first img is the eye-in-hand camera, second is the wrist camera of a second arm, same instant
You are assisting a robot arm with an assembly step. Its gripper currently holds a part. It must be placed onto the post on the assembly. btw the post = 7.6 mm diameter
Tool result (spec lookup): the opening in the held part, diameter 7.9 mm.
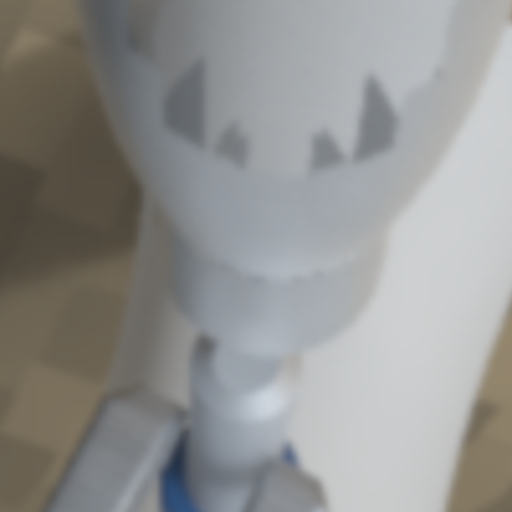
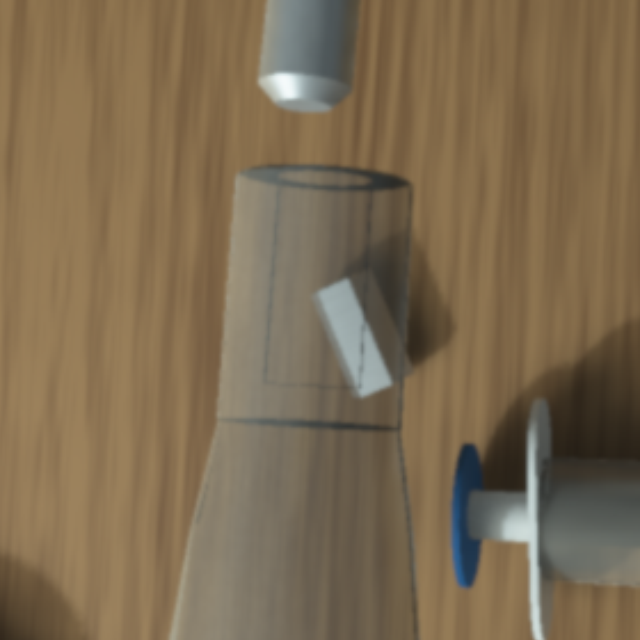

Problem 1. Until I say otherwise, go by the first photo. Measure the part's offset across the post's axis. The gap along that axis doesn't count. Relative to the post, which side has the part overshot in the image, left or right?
Right
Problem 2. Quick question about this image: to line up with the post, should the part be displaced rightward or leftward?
It should be displaced leftward.
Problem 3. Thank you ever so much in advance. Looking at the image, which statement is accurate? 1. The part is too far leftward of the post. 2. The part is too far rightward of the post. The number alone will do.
2
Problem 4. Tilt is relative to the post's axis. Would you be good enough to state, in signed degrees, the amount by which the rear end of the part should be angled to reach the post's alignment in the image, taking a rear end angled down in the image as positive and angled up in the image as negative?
+2°
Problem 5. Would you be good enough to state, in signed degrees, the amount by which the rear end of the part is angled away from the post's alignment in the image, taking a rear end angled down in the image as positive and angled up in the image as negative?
-2°
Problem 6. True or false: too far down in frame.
False
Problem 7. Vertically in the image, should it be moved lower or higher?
Lower
